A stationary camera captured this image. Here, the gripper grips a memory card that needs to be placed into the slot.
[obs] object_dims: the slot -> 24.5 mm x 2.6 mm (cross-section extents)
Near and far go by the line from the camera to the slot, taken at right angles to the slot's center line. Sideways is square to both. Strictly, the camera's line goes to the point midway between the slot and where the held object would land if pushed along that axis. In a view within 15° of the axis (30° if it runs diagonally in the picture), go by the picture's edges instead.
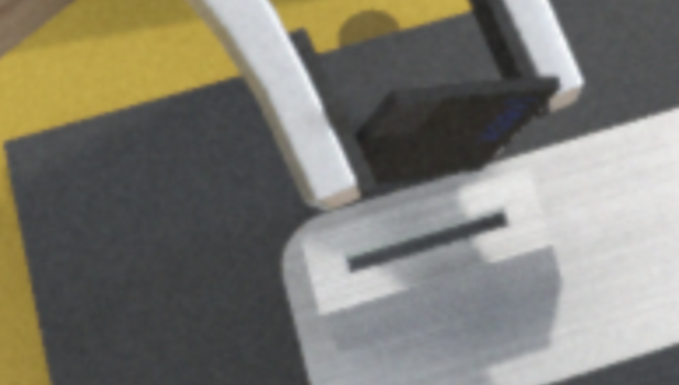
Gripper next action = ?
Tilt the memory card's upper end 25° left and 16° away from the camera, pivoting on its lower end. Then push it straight in.
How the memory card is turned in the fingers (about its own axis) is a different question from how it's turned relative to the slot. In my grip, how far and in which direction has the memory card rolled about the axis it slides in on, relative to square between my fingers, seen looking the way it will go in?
14° clockwise
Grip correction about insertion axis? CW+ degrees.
-14°
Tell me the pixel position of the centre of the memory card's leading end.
(402,174)
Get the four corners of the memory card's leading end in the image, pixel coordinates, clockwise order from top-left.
(320,176), (477,158), (480,171), (323,189)
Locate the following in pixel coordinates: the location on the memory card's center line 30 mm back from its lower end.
(474,94)
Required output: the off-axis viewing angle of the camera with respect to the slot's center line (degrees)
29°
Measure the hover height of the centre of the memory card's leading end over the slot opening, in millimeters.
21 mm
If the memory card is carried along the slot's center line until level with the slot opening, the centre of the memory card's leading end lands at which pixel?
(426,240)
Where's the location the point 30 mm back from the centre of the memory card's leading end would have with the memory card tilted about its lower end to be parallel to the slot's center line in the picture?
(362,64)
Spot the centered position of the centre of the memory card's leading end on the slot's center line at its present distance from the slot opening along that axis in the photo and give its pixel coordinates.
(402,174)
